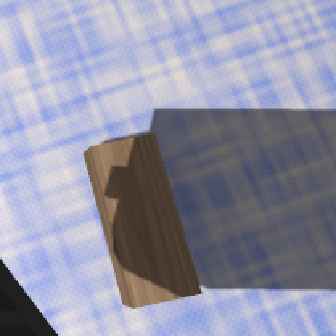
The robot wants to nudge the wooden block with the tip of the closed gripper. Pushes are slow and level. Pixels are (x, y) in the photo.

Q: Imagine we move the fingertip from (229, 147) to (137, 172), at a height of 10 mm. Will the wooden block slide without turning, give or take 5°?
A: No

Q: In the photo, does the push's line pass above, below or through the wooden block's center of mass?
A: Above it

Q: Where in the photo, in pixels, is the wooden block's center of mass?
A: (138, 218)

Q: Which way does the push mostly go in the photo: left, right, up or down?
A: left
